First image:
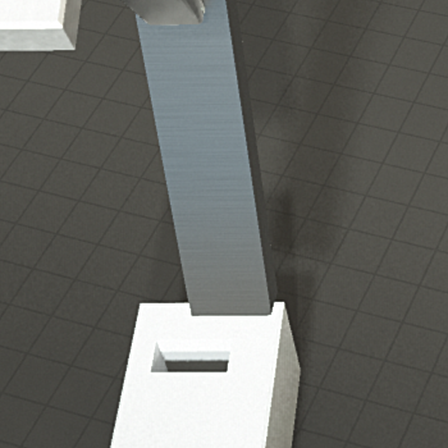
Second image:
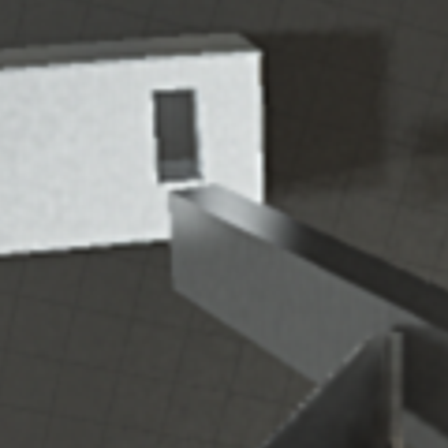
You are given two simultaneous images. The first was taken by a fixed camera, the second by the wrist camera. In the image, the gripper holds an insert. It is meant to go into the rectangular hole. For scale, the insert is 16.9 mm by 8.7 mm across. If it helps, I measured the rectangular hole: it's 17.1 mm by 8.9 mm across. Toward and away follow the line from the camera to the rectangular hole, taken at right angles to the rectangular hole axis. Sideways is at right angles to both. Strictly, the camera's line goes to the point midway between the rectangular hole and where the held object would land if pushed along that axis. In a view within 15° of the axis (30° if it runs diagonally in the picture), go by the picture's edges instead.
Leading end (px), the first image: (234, 304)
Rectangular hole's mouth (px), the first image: (191, 355)
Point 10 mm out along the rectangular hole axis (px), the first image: (182, 329)
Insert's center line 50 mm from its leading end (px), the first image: (200, 91)
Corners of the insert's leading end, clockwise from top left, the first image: (199, 292), (277, 291), (271, 315), (191, 316)
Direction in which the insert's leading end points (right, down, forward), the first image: [0.02, 0.82, 0.57]
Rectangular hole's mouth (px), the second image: (178, 135)
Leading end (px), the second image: (194, 235)
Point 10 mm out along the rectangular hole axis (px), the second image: (185, 147)
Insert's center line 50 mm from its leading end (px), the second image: (349, 322)
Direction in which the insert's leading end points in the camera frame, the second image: [-0.55, -0.30, 0.78]
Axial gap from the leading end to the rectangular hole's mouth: 19.2 mm
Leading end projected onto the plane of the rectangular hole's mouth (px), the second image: (180, 206)
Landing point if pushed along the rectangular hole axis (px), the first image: (249, 356)
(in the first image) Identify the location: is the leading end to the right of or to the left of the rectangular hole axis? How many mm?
Right, 12.1 mm
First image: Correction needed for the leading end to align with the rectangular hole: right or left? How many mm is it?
Left, 12.1 mm
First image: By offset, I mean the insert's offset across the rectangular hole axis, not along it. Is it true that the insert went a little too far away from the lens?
No
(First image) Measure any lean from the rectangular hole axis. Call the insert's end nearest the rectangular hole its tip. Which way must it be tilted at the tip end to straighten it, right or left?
right
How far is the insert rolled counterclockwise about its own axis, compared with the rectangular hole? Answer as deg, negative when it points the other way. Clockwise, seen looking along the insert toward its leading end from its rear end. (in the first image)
0
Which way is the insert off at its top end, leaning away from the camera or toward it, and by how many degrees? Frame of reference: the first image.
Away from the camera, 16°
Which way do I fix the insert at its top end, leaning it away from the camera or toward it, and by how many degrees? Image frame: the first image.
Toward the camera, 16°
